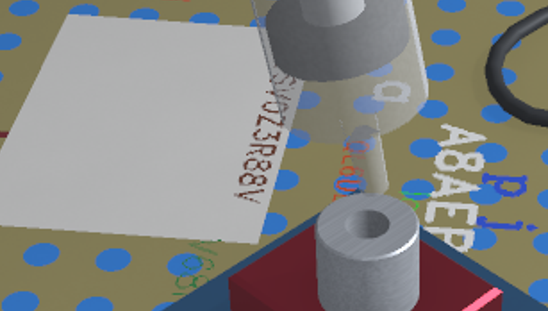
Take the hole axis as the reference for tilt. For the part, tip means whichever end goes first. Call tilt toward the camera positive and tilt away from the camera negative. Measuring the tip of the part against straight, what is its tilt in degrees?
+4°
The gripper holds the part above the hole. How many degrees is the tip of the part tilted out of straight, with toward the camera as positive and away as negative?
+4°
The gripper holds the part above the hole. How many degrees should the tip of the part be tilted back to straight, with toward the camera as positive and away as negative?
-4°
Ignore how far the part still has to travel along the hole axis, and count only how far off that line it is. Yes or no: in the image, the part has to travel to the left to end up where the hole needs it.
Yes
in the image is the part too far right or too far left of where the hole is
too far right
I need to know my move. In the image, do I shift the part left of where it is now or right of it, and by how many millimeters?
Left of it, 1.3 mm
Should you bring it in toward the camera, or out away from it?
Out away from it
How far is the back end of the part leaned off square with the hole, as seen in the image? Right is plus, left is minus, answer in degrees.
-10°
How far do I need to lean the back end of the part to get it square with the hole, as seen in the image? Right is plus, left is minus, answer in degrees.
10°
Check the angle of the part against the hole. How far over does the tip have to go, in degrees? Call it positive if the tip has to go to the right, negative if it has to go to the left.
-10°
